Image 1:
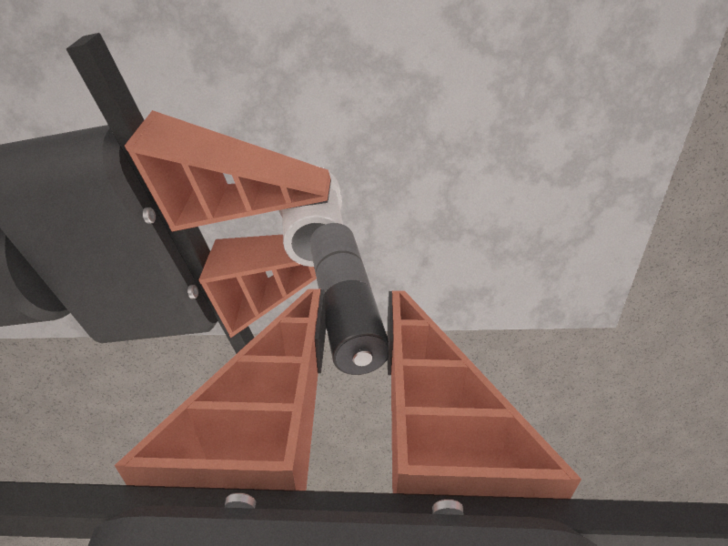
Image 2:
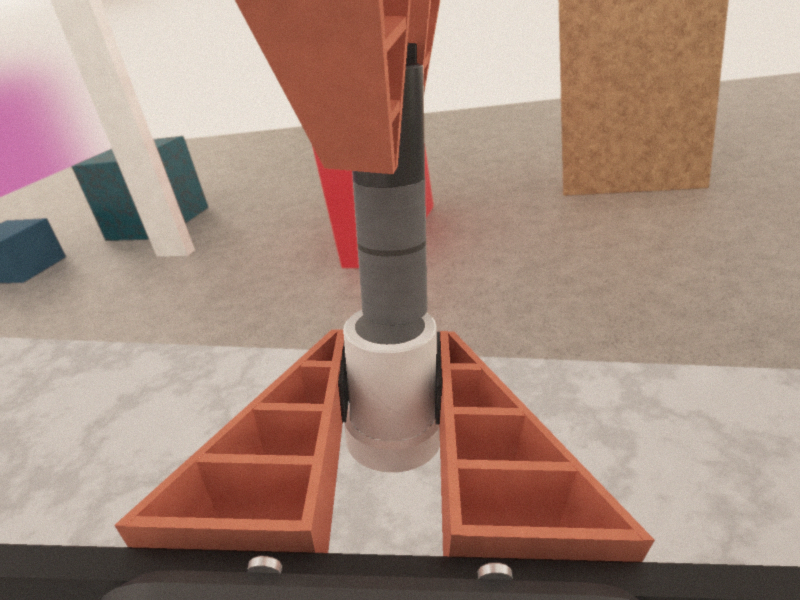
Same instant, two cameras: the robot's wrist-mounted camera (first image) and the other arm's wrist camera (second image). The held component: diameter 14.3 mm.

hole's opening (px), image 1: (315, 242)
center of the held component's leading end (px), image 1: (332, 241)
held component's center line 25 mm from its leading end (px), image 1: (345, 290)
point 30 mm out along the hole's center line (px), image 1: (323, 306)
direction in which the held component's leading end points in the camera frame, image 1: [-0.19, -0.59, 0.79]
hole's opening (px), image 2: (389, 325)
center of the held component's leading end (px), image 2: (394, 310)
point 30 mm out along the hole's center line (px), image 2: (385, 187)
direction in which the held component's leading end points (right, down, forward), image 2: [0.04, 0.90, 0.43]
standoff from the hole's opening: 0 mm
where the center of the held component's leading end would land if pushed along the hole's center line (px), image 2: (394, 312)
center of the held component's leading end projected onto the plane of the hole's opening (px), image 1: (331, 240)
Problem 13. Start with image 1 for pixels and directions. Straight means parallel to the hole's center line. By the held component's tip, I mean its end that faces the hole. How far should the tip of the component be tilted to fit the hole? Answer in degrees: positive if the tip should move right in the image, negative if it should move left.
+2.7°
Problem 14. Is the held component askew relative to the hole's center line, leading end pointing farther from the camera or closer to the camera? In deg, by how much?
1.3° farther
